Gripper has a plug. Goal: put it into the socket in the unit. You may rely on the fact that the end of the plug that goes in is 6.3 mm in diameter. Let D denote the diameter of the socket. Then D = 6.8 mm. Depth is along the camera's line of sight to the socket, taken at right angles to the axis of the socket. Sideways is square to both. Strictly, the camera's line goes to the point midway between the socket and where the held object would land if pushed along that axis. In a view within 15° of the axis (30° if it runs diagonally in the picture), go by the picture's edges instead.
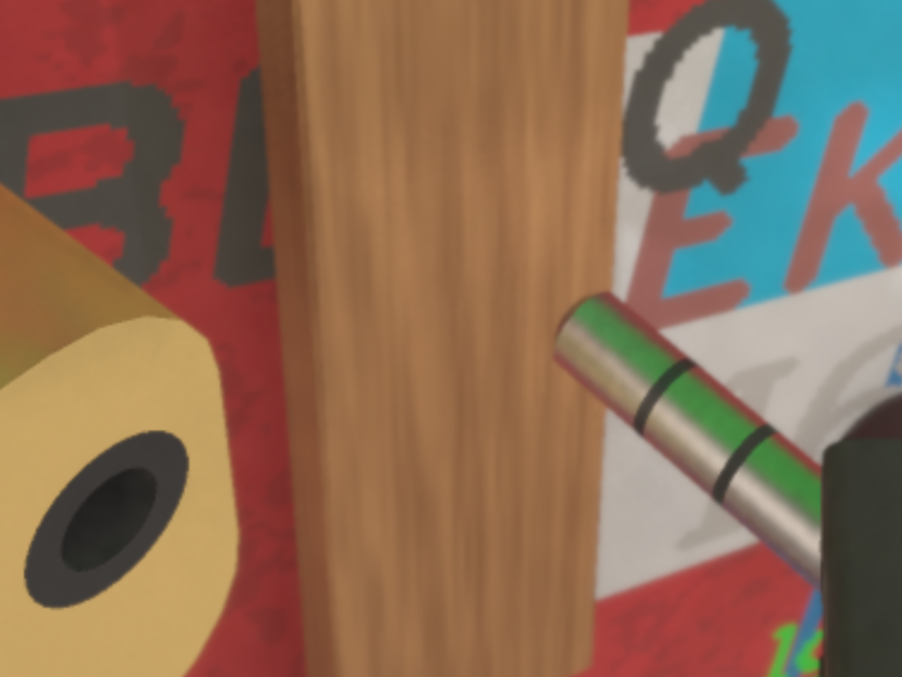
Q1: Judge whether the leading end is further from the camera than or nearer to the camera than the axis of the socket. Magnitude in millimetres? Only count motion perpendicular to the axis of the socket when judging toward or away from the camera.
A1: Further, 21.2 mm

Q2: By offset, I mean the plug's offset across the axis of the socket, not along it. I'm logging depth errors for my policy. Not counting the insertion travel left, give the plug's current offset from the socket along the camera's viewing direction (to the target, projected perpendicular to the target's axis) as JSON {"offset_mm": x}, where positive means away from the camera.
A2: {"offset_mm": 21.2}

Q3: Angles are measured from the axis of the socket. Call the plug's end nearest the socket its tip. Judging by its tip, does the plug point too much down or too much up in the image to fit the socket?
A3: up

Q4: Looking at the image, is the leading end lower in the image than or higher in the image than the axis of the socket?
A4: Higher

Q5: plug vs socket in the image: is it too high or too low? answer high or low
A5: high

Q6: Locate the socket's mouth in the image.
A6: [109, 518]

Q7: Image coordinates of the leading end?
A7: [575, 319]

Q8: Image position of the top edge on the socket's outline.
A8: [147, 469]

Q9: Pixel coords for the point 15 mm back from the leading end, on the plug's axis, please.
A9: [726, 448]

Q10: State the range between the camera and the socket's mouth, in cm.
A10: 12.5 cm

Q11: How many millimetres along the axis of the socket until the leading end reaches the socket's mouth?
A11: 7.9 mm

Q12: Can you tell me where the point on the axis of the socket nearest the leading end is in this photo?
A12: [195, 591]

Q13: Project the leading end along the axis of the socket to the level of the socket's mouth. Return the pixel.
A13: [496, 268]

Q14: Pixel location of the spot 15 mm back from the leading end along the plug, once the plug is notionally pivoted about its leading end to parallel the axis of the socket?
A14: [738, 425]

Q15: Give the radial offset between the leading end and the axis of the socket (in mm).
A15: 34.2 mm
